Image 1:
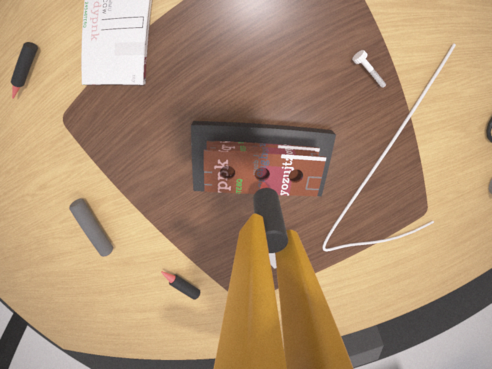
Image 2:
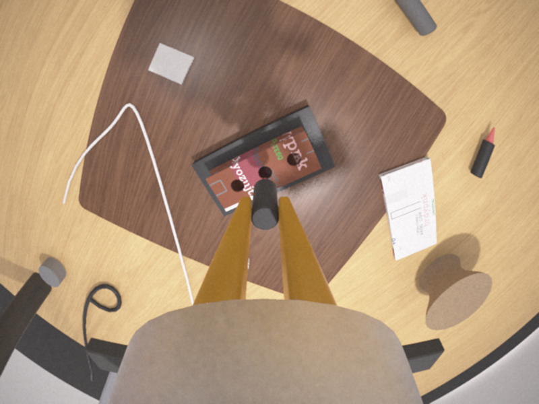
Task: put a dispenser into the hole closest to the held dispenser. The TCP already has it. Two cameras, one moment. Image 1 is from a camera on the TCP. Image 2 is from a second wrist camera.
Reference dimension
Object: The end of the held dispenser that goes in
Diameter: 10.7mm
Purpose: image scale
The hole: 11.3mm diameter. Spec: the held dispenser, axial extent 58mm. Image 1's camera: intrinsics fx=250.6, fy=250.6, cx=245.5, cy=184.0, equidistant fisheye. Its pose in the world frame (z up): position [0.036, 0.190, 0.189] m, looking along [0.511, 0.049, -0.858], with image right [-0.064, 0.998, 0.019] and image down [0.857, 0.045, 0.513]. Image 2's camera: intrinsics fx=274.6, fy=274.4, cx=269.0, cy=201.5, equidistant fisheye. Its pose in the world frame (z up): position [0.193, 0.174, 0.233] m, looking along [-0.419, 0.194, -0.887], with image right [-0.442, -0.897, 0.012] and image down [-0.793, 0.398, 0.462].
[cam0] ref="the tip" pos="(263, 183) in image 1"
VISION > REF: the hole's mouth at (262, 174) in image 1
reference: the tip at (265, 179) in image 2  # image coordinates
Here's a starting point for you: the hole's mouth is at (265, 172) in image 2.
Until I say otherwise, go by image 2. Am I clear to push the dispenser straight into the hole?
Yes. It's lined up and straight, so guide it straight in.
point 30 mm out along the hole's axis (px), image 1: (265, 197)
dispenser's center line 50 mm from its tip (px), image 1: (271, 233)
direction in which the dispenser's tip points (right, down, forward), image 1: [-0.02, -0.51, 0.86]
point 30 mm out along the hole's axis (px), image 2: (265, 188)
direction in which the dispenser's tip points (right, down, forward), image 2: [-0.01, -0.46, 0.89]
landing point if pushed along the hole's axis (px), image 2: (265, 172)
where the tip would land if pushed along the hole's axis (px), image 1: (262, 174)
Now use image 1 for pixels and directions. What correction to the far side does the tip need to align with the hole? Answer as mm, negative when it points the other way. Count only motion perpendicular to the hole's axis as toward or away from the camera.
0.0
